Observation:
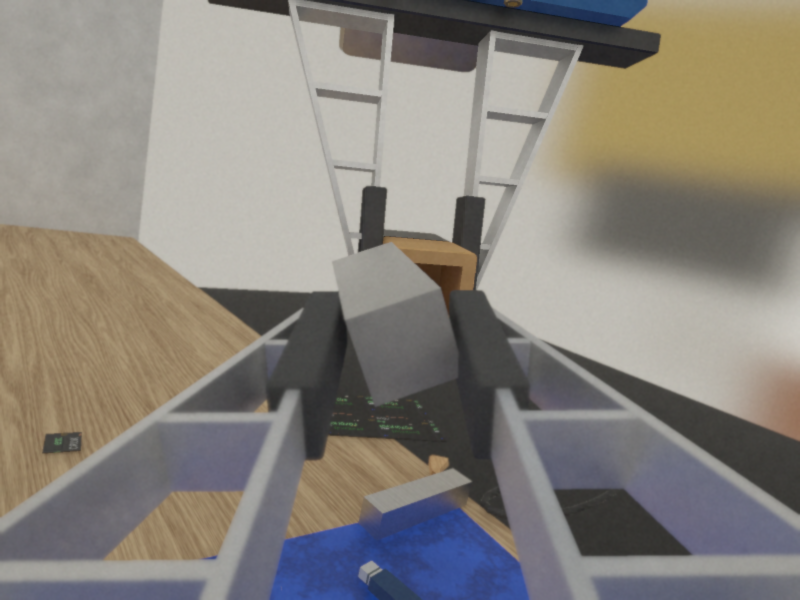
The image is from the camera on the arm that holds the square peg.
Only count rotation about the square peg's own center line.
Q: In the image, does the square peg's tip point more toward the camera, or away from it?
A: Away
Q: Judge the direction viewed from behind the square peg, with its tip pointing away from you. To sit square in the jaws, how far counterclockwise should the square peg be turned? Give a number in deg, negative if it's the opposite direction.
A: -16
